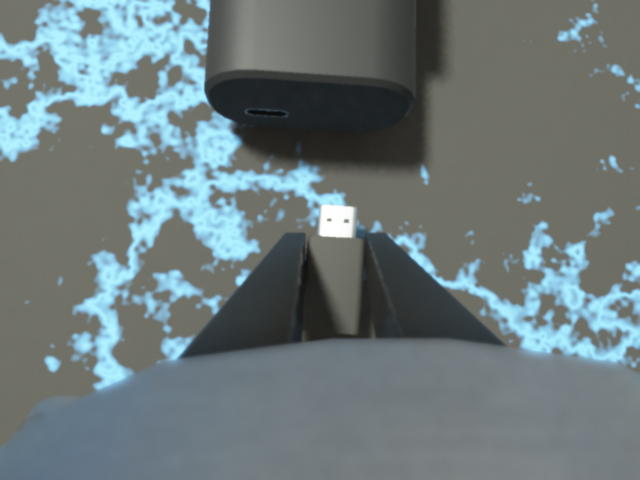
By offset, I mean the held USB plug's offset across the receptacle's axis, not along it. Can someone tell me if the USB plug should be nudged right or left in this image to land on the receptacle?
It should be nudged left.

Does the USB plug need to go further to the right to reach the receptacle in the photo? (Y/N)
N

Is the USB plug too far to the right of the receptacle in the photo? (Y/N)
Y

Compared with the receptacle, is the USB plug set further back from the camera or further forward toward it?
Further back

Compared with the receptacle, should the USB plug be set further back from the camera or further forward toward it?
Further forward

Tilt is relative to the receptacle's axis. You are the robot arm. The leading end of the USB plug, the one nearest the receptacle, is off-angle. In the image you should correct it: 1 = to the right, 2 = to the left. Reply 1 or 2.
2

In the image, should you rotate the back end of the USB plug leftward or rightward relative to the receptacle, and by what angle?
Rightward, 2°
